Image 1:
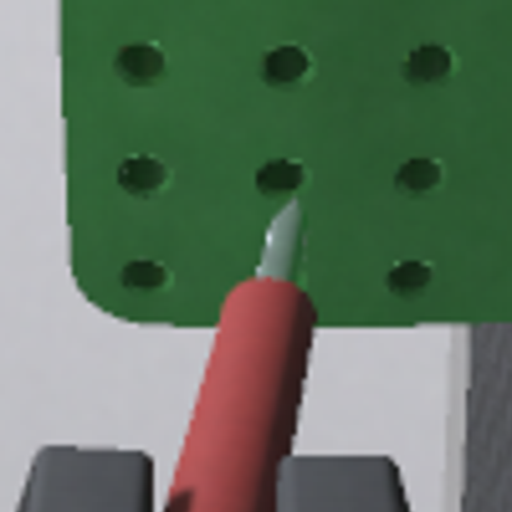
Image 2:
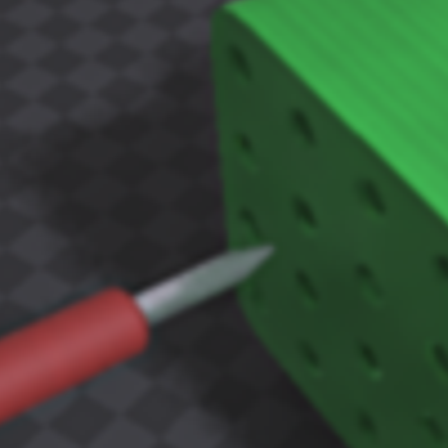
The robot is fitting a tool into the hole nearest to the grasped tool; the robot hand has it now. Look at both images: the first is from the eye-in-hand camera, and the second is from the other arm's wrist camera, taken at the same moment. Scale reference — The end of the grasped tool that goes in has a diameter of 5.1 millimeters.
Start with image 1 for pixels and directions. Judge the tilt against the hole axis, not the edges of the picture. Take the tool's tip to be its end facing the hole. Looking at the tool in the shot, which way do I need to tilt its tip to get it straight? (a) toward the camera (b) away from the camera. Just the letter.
a
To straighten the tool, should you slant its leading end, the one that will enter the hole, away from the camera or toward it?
toward
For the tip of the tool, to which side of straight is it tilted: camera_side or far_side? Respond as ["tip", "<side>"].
["tip", "far_side"]
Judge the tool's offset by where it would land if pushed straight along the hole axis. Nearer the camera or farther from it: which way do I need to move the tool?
Farther from it.
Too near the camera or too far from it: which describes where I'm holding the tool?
Too near the camera.
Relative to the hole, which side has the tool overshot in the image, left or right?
Right
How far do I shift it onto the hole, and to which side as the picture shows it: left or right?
1.7 mm to the left
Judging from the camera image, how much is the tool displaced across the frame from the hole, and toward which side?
1.7 mm toward the right
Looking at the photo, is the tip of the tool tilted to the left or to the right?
To the right.
